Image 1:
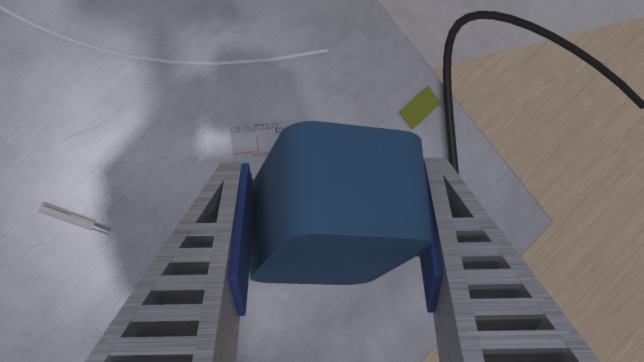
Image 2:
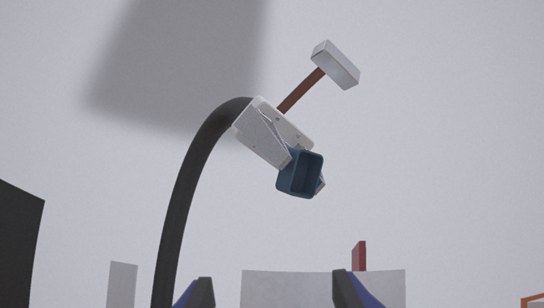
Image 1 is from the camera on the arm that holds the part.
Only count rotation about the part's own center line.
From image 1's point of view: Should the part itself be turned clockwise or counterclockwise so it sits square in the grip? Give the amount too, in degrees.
Counterclockwise, 19 degrees
